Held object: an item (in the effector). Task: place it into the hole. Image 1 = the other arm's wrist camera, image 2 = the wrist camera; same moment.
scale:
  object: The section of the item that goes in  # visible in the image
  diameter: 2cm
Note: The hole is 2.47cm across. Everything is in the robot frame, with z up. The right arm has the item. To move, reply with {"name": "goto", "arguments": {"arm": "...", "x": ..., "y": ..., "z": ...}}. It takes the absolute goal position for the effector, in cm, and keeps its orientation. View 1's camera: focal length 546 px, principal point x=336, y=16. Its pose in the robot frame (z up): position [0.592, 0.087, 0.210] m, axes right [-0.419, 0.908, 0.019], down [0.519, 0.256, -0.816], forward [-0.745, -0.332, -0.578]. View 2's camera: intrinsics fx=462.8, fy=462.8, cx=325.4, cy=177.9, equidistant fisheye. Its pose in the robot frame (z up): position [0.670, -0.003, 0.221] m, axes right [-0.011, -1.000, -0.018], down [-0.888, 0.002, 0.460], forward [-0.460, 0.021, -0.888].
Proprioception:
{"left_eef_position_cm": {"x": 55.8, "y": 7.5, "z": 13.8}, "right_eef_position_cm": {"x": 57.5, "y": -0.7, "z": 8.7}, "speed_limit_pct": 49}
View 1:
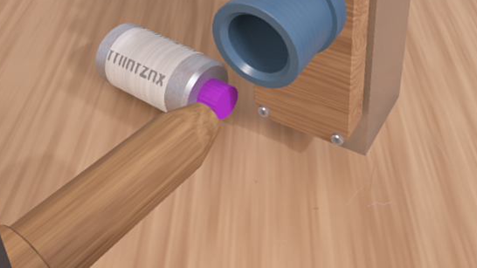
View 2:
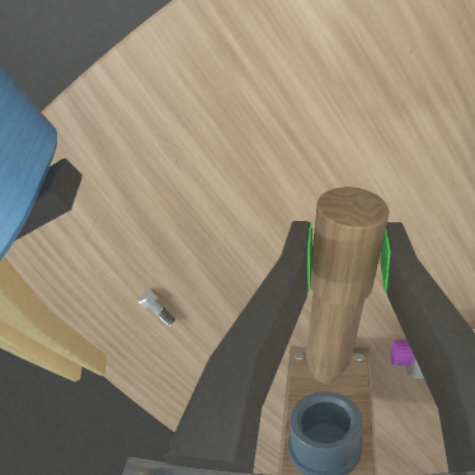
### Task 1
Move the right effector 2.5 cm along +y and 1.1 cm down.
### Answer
{"name": "goto", "arguments": {"arm": "right", "x": 57.5, "y": 1.8, "z": 7.6}}
